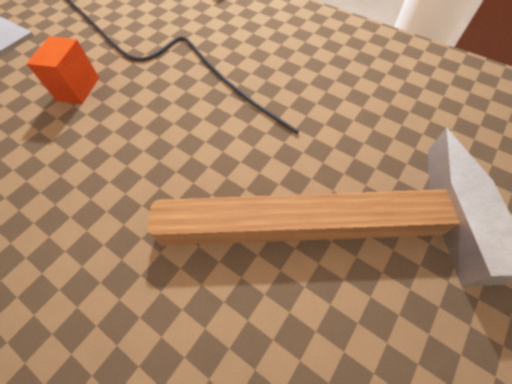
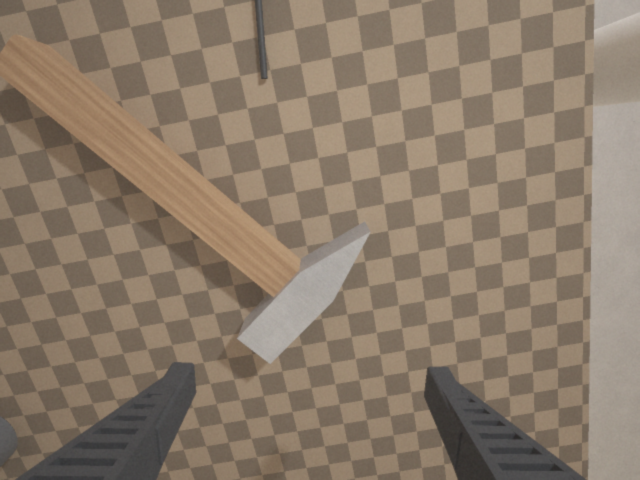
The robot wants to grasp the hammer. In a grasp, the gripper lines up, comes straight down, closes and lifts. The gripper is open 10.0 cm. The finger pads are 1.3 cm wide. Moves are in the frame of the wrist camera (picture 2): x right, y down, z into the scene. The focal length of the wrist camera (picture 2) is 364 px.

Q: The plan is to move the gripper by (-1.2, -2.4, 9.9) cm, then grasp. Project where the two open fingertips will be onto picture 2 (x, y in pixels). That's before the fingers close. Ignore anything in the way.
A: (226, 291) and (367, 294)

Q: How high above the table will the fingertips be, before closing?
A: 1.0 cm

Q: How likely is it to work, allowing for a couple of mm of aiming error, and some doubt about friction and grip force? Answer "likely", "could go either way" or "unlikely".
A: likely
